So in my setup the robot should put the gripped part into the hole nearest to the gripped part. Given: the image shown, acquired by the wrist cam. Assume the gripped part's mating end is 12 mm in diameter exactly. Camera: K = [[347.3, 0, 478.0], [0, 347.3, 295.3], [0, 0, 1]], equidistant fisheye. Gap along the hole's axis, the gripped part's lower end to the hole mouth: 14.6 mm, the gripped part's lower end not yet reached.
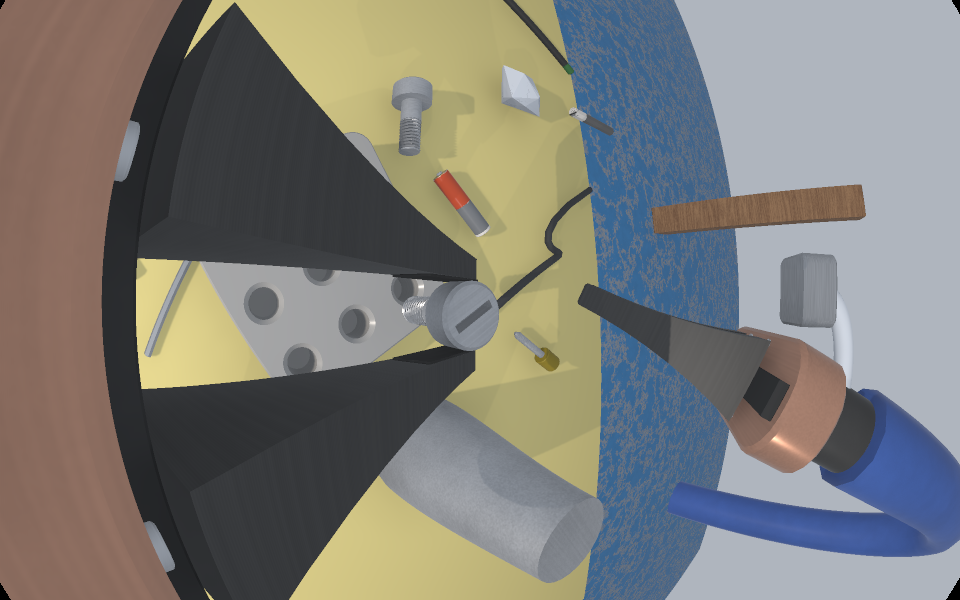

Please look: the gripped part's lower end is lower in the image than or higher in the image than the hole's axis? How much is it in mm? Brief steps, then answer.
Tip at (414, 309), hole at (408, 288)
Gap along the axis ≈ 14.6 mm
Pushed straight in, it lands at (400, 308)
Its miss has a component of 20.5 px toward the bottom of the picture
Scale that way ≈ 2.16 px/mm
Offset = 20.5 / 2.16 = 9.5 mm
Final answer: Lower, 9.5 mm

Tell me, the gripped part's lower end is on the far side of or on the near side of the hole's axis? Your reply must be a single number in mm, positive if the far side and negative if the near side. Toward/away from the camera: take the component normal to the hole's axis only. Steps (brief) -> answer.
Tip at (414, 309), hole at (408, 288)
Gap along the axis ≈ 14.6 mm
Pushed straight in, it lands at (400, 308)
Its miss has a component of 7.5 px to the near side
Scale that way ≈ 1.95 px/mm
Offset = 7.5 / 1.95 = 3.8 mm
Final answer: -3.8

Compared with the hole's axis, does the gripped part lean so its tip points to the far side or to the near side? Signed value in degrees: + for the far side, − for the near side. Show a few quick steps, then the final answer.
If it were straight, the gripped part would be seen about 26° from end-on
It's seen about 27° from end-on
Its rear end leans 27 - 26 = 1° to the far side, so its tip points to the near side
Final answer: -1
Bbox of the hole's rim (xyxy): [395, 274, 420, 302]
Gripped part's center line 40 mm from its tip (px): (468, 315)
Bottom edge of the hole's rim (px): (407, 302)
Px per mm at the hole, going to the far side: 1.9
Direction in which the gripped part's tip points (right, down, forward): [-0.60, -0.01, 0.80]
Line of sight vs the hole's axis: 25°
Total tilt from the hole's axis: 1°
